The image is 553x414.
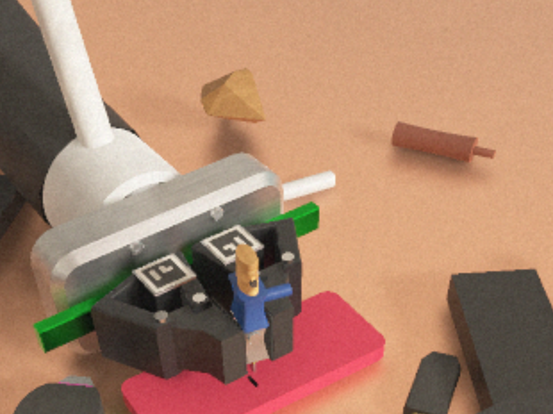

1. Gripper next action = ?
Roll the held insert 13° counterclockwise, as seen from its back end. Then guide it straight in.

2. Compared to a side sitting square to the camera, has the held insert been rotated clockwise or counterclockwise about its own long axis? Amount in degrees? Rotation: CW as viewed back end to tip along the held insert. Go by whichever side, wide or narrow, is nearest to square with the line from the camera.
Hard to tell from this view: somewhere between 8° clockwise and 27° counterclockwise. I'd look again from closer, or from another side.

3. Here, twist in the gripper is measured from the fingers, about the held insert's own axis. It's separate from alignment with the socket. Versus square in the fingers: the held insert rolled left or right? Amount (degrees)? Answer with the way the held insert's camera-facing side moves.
Unclear from this view: somewhere between 25° left and 10° right. I'd look again from closer, or from another side.
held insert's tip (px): [251, 367]
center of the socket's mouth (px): [252, 381]
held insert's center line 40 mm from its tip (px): [247, 279]
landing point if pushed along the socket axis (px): [252, 381]
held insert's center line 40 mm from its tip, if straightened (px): [247, 279]
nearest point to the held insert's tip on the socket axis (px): [251, 366]
